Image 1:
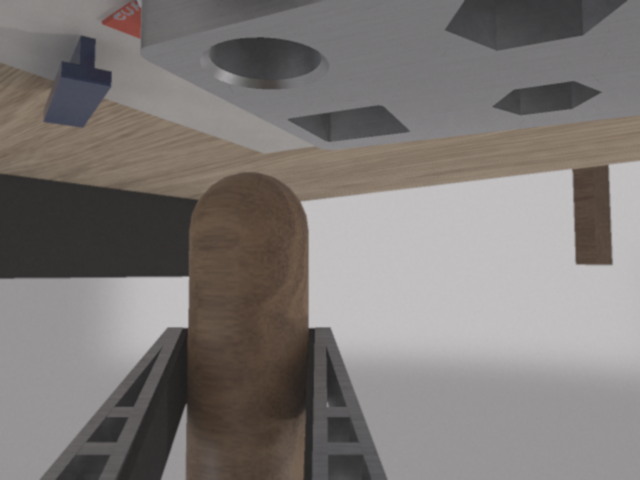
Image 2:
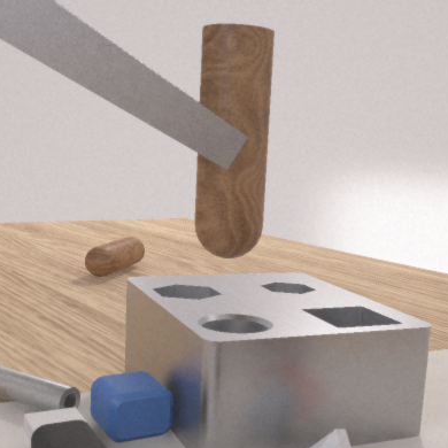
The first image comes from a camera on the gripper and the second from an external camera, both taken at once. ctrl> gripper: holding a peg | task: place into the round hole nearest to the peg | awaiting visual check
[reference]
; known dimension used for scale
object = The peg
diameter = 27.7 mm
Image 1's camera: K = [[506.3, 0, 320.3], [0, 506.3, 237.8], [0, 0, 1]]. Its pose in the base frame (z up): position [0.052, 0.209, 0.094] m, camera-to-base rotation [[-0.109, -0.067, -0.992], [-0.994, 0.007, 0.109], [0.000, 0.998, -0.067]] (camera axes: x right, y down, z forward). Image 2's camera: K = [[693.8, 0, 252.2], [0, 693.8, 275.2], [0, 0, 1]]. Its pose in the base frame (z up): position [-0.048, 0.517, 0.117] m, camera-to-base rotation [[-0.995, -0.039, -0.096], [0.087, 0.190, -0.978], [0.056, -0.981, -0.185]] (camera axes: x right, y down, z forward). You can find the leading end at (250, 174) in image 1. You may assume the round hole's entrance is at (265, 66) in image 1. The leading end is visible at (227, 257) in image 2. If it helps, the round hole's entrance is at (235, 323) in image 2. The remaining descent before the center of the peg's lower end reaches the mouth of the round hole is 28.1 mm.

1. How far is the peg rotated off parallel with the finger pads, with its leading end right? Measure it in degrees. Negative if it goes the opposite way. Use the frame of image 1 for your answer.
0
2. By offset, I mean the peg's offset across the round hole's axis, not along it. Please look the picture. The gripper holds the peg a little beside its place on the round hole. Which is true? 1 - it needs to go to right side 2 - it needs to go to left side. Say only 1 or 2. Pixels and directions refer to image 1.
1
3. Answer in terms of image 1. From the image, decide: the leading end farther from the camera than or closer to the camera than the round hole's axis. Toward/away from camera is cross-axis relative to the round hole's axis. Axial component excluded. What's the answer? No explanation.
closer
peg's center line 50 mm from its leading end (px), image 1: (248, 388)
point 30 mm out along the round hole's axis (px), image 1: (264, 185)
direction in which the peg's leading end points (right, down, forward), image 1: [0.00, -1.00, 0.07]
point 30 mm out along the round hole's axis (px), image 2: (239, 252)
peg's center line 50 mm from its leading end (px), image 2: (233, 132)
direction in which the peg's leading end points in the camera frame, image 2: [-0.06, 0.98, 0.19]
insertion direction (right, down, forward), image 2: [-0.06, 0.98, 0.19]
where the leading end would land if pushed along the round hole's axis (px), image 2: (223, 324)
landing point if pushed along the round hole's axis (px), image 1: (251, 58)
